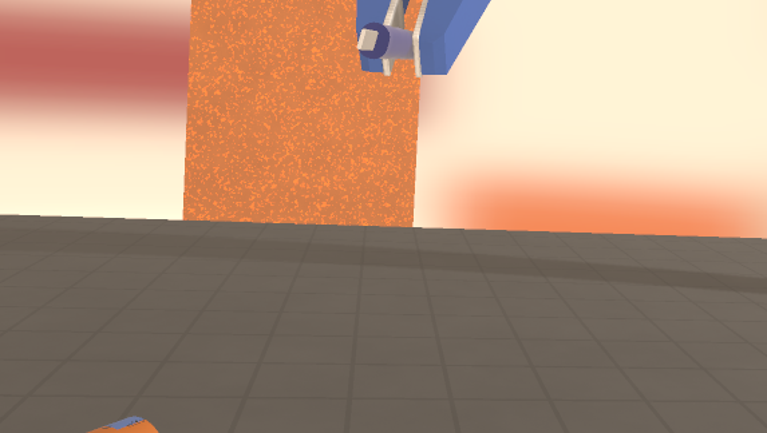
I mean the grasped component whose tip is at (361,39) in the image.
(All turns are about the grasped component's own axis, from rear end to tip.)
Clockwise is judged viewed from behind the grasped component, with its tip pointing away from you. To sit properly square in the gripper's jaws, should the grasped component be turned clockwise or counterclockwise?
Clockwise
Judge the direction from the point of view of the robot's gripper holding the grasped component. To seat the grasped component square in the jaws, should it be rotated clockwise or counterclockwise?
Clockwise
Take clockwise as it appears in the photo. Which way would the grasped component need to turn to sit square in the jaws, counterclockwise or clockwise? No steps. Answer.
Counterclockwise
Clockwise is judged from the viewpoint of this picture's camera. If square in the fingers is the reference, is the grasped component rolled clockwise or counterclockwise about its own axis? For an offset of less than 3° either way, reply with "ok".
Clockwise
